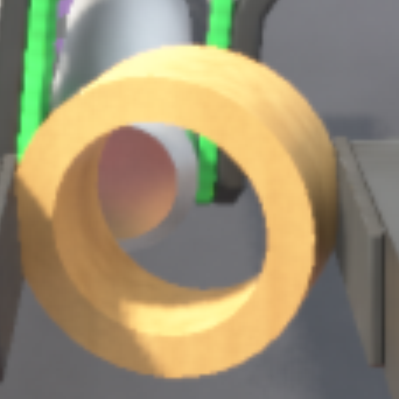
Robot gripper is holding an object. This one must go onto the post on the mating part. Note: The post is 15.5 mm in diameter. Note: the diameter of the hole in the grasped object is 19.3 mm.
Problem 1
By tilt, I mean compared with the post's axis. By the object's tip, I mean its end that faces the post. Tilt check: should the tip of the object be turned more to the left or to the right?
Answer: left
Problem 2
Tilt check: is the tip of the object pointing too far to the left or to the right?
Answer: right
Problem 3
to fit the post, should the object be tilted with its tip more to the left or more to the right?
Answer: left
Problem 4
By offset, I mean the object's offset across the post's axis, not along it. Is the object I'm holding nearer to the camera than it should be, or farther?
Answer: It's nearer than it should be.
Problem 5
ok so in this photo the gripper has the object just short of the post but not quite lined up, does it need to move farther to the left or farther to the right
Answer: farther to the left
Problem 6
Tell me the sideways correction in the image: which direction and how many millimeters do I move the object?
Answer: Left, 7.4 mm
